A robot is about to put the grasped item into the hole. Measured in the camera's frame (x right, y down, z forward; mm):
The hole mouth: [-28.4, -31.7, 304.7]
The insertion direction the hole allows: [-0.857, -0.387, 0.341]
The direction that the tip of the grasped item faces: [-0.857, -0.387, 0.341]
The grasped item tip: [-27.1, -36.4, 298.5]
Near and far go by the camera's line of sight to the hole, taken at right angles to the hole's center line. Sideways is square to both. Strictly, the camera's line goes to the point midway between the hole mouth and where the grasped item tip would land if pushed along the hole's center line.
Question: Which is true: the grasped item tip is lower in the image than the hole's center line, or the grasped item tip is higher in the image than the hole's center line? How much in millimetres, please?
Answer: Higher, 5.2 mm
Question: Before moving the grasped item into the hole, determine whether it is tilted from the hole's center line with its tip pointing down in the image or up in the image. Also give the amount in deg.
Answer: 0°
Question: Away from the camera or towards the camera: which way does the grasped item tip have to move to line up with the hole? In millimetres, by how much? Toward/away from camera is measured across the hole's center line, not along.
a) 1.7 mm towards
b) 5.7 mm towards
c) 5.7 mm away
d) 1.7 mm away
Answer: c
